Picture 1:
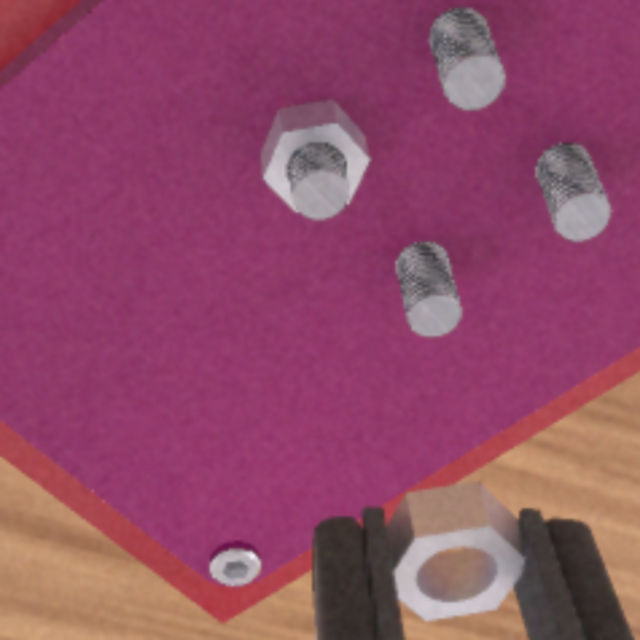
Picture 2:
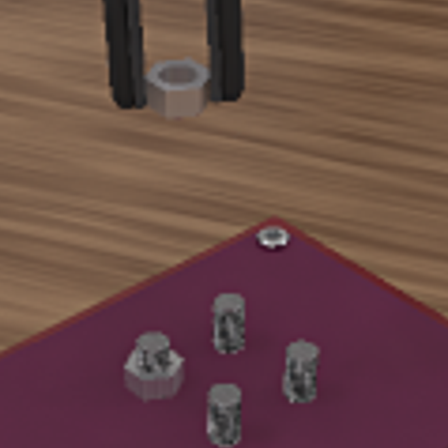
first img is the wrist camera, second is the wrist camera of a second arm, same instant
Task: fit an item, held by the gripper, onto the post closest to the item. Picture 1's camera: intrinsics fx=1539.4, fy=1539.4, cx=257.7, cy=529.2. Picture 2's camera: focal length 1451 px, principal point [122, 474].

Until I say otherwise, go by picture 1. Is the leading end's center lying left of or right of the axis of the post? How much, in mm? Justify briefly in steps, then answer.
Leading end at [445, 527], post at [320, 196]
Gap along the axis ≈ 48.1 mm
Pushed straight on, it lands at [375, 193]
Its miss has a component of 53.7 px right
Scale that way ≈ 9.99 px/mm
Offset = 53.7 / 9.99 = 5.4 mm
Answer: right, 5.4 mm
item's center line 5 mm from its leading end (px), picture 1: [456, 573]
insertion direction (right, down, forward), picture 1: [-0.06, -0.70, 0.71]
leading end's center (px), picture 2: [178, 103]
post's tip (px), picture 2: [153, 341]
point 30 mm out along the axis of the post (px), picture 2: [148, 201]
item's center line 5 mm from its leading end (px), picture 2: [178, 75]
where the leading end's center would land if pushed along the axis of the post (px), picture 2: [182, 340]

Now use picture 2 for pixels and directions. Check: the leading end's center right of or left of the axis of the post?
right

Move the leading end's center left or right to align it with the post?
left

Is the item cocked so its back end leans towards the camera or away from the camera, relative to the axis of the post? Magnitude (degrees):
towards, 1°
